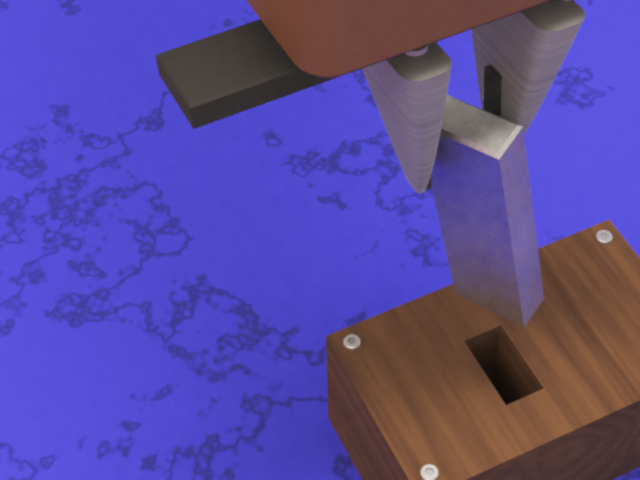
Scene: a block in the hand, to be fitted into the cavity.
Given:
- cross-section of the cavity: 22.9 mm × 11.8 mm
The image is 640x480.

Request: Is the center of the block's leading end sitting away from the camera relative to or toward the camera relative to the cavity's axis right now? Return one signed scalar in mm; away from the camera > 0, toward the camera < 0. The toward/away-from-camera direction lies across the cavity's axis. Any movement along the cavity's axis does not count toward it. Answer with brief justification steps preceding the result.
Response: Leading end at (499, 297), cavity at (503, 364)
Gap along the axis ≈ 23.1 mm
Pushed straight in, it lands at (492, 345)
Its miss has a component of 16.7 px away from the camera
Scale that way ≈ 3.05 px/mm
Offset = 16.7 / 3.05 = 5.5 mm
So: 5.5
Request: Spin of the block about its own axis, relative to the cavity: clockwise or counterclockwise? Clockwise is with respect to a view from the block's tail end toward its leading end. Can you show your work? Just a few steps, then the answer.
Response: Across its leading end, its midline runs from (468, 282) to (531, 313)
Matched to the cavity, that would run from (481, 271) to (518, 324)
So it's rolled about 28° counterclockwise
So: counterclockwise
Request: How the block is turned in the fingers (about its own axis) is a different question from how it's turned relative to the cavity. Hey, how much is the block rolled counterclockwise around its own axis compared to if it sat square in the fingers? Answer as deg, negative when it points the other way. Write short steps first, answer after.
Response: Across its leading end, its midline runs from (468, 282) to (531, 313)
Square in the fingers, that would run from (481, 271) to (518, 324)
So it's rolled about 28° counterclockwise
So: 28
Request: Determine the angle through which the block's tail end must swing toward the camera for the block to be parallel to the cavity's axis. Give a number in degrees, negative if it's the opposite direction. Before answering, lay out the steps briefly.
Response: Leading end at (499, 297)
50 mm back along its center line: (480, 189)
If it were straight, that would be at (518, 174)
The difference has a component of 17.8 px toward the camera
At about 3.28 px/mm, that's 17.8 / 3.28 = 5.4 mm
Its tail end leans asin(5.4 / 50) = 6° that way, so its leading end points away from the camera
So: -6
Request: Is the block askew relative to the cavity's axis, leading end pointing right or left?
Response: right
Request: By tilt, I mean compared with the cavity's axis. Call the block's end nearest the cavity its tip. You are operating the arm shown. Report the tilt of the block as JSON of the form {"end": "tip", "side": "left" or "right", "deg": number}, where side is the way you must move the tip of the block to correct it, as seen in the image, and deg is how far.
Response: {"end": "tip", "side": "left", "deg": 9}
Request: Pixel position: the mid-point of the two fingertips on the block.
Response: (457, 170)
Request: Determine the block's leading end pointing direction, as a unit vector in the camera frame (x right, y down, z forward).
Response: [0.20, 0.54, 0.82]
